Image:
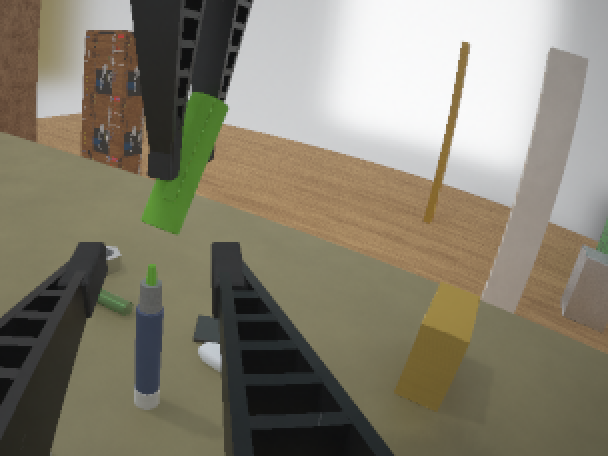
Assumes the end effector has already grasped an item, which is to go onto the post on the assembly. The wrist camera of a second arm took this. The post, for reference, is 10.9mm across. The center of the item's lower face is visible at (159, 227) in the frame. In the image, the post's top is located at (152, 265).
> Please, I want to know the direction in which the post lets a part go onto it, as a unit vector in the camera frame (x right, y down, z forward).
[-0.10, 0.89, 0.44]
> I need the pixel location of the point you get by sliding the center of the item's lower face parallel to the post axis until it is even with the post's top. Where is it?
(156, 285)
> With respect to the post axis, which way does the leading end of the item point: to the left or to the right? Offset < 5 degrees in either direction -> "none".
Left
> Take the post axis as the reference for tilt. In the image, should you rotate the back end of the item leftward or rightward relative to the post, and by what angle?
Leftward, 17.6°
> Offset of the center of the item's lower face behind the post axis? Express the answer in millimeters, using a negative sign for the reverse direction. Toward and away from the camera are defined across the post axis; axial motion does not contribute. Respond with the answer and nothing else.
-17.8
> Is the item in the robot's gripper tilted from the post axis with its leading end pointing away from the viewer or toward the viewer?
Toward
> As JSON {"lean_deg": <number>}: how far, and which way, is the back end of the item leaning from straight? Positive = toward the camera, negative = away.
{"lean_deg": -20.4}
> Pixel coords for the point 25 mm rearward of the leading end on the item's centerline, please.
(183, 167)
